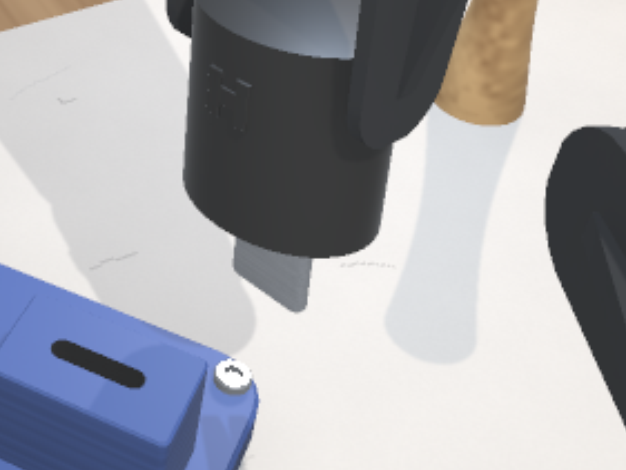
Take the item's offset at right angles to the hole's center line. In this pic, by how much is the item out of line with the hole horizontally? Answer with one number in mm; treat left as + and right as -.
-23.0 mm
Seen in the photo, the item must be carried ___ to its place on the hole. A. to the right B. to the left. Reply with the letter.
B
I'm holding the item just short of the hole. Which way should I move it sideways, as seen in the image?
Left.
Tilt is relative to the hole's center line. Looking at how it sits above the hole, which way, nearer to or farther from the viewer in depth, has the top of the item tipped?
Away from the viewer
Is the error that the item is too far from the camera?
Yes
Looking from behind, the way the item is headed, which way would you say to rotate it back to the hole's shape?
Counterclockwise.
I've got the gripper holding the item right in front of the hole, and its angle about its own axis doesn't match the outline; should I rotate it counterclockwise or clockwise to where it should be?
Rotate it 26° counterclockwise.
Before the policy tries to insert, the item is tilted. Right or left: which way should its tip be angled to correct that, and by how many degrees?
Left, 3 degrees
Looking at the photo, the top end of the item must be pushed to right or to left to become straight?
right
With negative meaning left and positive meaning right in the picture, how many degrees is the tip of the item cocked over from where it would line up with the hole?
3°
